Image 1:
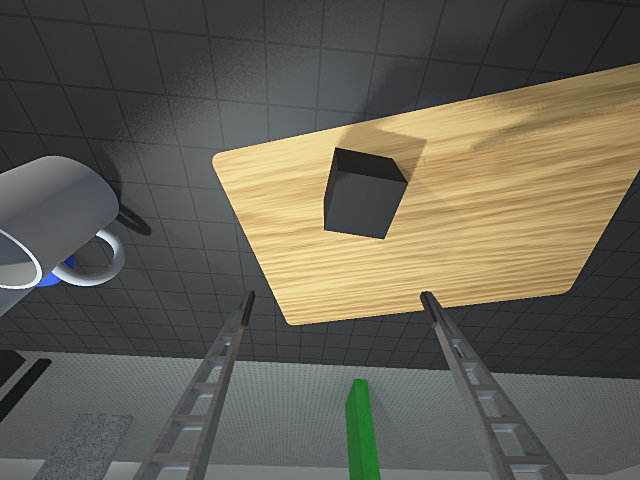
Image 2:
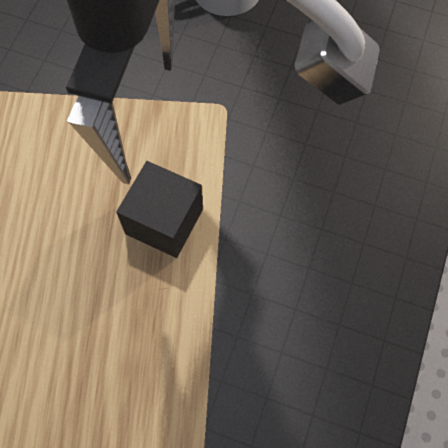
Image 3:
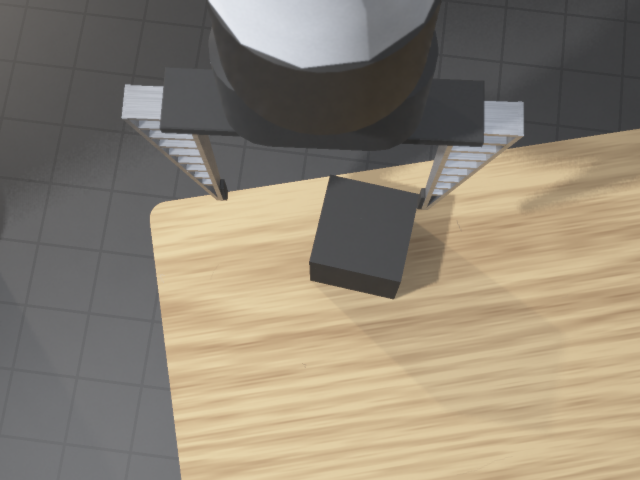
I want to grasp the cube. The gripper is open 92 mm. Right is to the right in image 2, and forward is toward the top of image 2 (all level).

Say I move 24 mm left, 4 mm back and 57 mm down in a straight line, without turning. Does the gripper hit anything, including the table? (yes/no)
no
